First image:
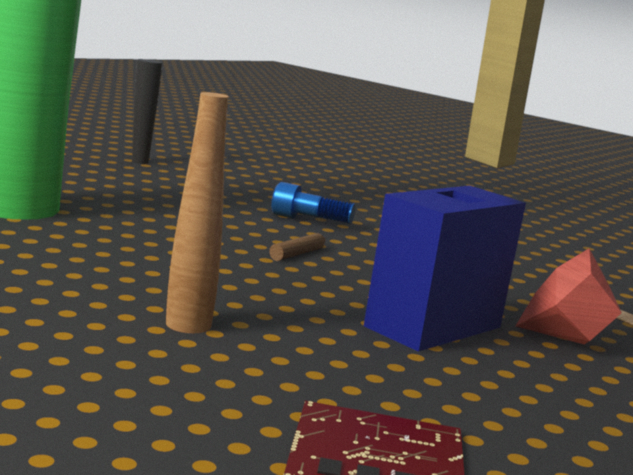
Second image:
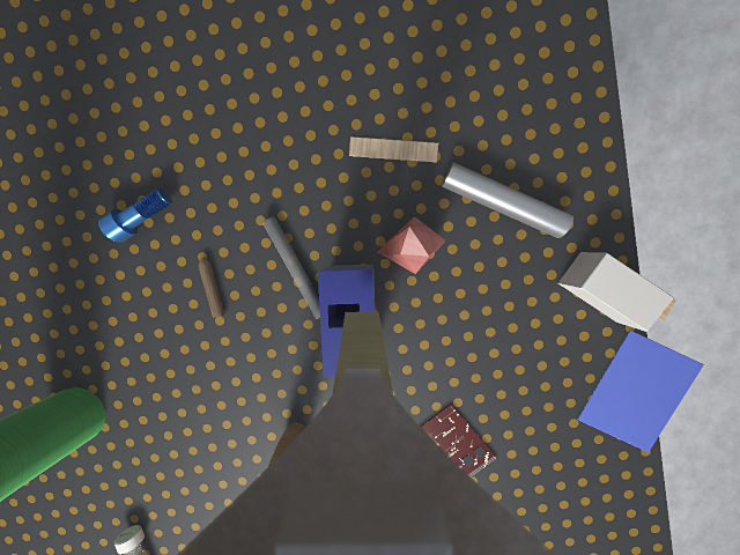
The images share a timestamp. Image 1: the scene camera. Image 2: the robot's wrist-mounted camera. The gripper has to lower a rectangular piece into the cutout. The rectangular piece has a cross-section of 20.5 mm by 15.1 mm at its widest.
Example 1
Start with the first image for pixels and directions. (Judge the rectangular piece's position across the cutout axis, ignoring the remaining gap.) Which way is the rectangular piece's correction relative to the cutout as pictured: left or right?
Left
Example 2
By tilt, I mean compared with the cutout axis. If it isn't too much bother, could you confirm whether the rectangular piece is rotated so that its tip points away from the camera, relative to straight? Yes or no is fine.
Yes
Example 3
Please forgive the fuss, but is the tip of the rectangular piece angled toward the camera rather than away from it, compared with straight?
No
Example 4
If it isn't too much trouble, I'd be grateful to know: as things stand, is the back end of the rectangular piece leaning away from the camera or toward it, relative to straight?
Toward
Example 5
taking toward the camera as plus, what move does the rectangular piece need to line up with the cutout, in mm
-8 mm
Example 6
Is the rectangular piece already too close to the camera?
Yes
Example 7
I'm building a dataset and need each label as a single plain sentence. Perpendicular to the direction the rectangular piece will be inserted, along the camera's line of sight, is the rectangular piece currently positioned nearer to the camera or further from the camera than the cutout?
It is positioned nearer to the camera.
